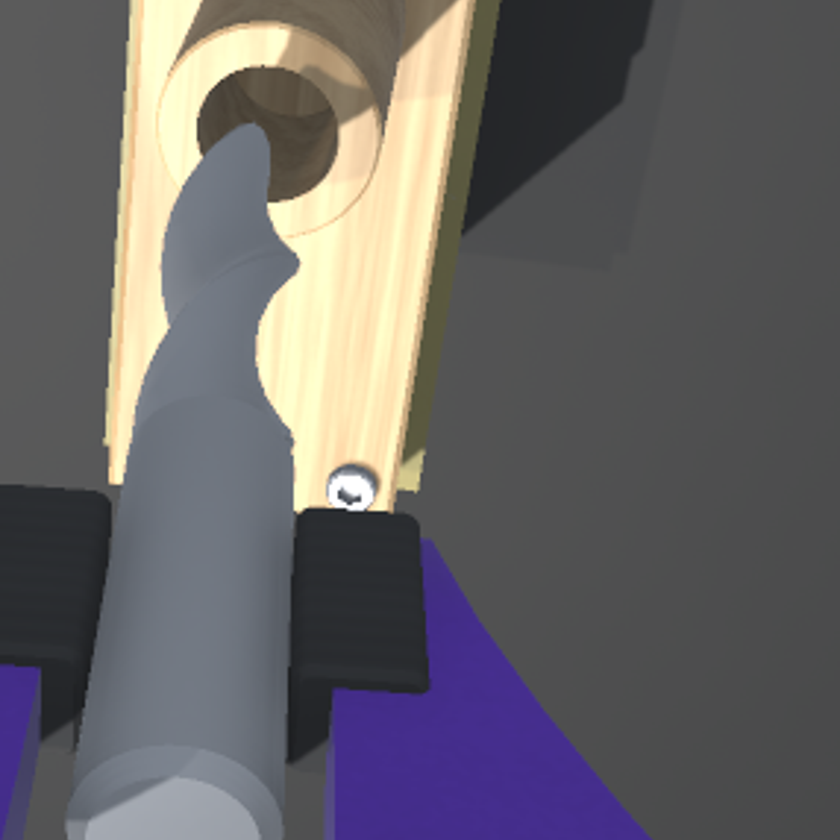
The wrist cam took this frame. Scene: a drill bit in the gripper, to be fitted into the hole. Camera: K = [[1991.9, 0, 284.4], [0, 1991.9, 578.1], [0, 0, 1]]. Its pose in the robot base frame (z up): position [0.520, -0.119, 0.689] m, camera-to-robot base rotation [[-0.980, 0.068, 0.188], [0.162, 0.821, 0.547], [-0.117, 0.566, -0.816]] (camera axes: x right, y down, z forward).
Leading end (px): (239, 182)
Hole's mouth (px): (267, 135)
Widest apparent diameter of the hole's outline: 145 px
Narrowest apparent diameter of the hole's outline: 134 px
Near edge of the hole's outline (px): (289, 69)
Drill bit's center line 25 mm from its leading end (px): (226, 311)
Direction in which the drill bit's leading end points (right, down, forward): [0.02, -0.56, 0.83]
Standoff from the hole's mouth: 11 mm
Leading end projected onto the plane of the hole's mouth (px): (255, 134)
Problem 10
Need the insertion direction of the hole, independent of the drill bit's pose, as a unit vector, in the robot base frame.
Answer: [0.00, 0.00, -1.00]
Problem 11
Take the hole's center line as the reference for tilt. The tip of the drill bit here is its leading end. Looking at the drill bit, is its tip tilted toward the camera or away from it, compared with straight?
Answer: away
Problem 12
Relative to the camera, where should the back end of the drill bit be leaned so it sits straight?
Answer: Away from the camera
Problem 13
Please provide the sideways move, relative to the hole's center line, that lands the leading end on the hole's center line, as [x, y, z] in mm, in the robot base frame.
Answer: [-1.1, 0.2, 0.0]
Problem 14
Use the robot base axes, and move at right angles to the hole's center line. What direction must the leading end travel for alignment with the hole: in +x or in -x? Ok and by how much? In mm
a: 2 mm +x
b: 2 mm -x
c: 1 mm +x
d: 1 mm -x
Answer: d
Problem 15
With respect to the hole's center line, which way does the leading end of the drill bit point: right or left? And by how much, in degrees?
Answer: 5.1 deg left
